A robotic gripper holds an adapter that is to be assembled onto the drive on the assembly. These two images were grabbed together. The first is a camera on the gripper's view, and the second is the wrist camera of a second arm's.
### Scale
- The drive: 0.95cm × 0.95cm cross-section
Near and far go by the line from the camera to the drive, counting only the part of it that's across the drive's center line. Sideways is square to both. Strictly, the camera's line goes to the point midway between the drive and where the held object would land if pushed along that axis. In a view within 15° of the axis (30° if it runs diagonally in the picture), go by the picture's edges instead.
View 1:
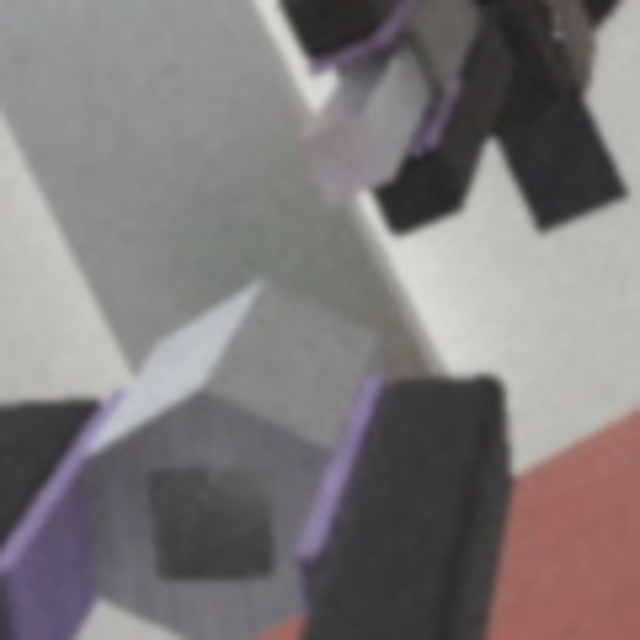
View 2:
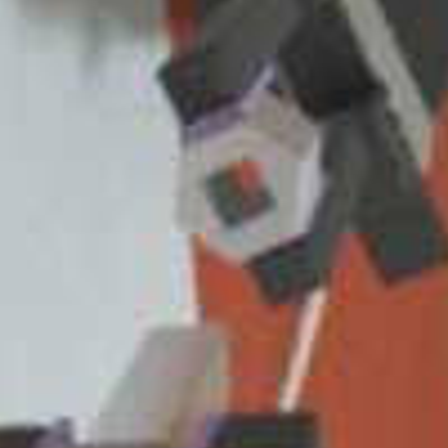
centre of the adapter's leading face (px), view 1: [273, 398]
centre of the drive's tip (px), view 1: [346, 159]
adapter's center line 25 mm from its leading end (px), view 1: [214, 519]
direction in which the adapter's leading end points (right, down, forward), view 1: [0.01, -0.17, 0.99]
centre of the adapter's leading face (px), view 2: [238, 193]
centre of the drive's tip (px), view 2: [189, 361]
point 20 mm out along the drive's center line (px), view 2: [216, 308]
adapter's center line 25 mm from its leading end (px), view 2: [259, 156]
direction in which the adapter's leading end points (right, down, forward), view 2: [0.00, 0.19, -0.98]
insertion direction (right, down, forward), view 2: [0.00, 0.19, -0.98]
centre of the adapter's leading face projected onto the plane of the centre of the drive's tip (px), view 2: [152, 342]
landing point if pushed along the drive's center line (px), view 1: [379, 180]
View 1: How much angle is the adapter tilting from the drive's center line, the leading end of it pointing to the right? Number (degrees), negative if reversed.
0
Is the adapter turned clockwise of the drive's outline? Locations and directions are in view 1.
Yes.
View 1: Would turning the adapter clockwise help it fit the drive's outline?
No.
